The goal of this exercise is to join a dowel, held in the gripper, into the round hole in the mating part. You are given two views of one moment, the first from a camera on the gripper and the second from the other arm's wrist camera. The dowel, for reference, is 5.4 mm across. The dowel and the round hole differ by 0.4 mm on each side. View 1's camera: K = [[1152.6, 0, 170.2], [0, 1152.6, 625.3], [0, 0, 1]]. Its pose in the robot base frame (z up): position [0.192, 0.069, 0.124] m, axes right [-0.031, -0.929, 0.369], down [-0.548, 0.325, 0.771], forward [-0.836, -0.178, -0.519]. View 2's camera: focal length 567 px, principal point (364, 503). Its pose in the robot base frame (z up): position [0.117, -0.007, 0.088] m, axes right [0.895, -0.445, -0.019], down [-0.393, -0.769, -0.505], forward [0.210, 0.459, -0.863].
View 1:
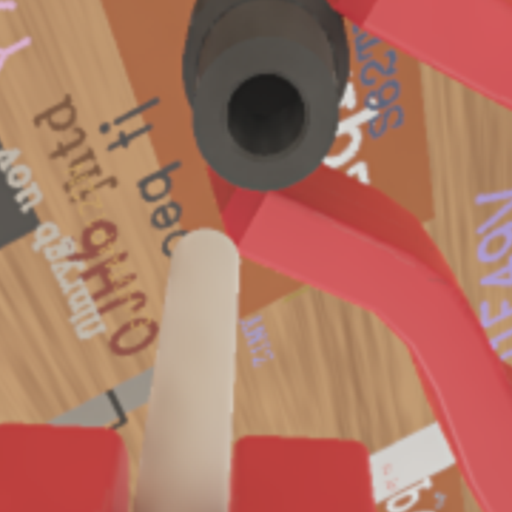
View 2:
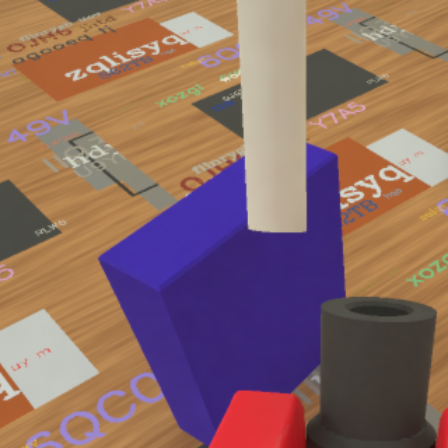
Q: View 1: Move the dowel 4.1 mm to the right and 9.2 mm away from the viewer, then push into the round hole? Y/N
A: No. That move goes the wrong way. Move the dowel 4.1 mm to the right and 9.2 mm toward the viewer. Then slide it straight in.
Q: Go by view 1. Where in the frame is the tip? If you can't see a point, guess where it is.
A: (205, 262)
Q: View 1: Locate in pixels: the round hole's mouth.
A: (265, 117)
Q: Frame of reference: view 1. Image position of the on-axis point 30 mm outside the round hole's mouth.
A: (265, 279)
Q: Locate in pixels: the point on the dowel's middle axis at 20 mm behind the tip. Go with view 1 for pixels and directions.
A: (192, 388)
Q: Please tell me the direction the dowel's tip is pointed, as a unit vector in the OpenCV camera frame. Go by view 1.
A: [0.07, -0.65, 0.75]
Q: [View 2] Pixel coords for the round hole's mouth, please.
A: (379, 308)
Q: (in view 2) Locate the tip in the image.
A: (277, 229)
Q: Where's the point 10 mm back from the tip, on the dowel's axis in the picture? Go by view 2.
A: (274, 100)
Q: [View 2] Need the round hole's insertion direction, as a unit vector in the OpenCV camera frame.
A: [-0.05, 0.86, 0.51]
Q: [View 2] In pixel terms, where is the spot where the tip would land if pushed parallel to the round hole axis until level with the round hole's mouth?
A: (279, 302)
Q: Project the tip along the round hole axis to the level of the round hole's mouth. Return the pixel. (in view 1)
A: (208, 230)
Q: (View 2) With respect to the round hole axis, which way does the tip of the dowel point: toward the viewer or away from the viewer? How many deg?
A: 0°
